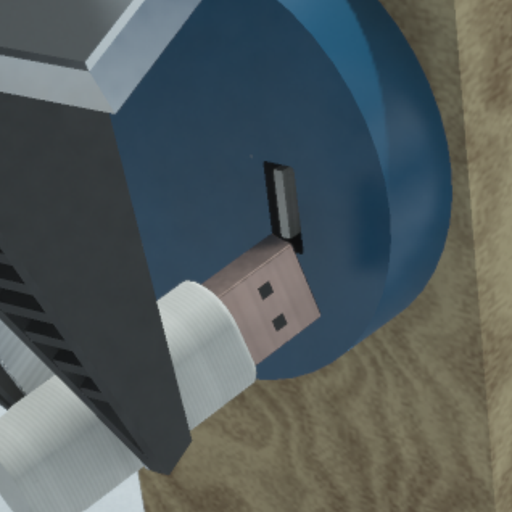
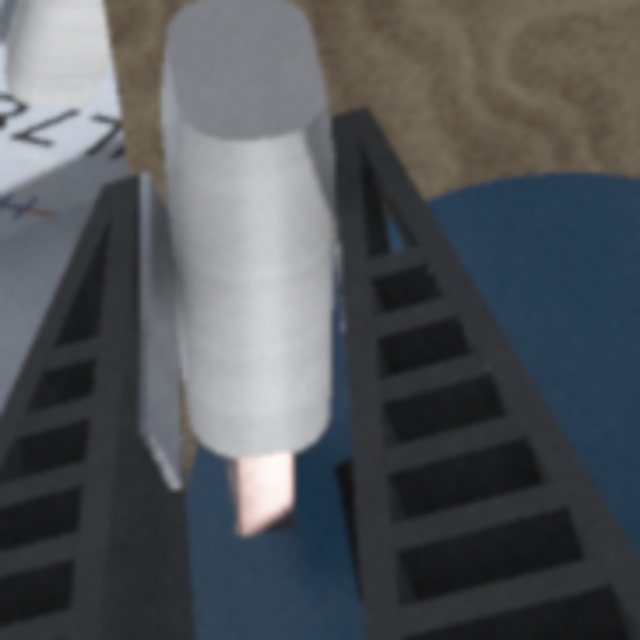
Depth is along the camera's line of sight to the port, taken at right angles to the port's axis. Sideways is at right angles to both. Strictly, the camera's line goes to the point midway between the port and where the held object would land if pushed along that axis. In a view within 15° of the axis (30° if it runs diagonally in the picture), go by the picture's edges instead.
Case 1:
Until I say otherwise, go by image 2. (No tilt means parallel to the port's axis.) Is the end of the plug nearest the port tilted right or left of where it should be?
left
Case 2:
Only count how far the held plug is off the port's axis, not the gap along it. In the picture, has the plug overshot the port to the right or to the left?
It has overshot to the left.
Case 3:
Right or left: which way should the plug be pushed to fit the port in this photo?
It should be pushed to the right.
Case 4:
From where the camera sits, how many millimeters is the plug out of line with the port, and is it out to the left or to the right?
8 mm, to the left
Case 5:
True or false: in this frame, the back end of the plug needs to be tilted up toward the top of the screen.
False
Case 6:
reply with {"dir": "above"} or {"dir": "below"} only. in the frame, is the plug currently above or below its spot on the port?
{"dir": "above"}
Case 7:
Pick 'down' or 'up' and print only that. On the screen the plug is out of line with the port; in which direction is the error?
up
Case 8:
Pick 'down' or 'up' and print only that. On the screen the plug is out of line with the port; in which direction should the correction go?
down
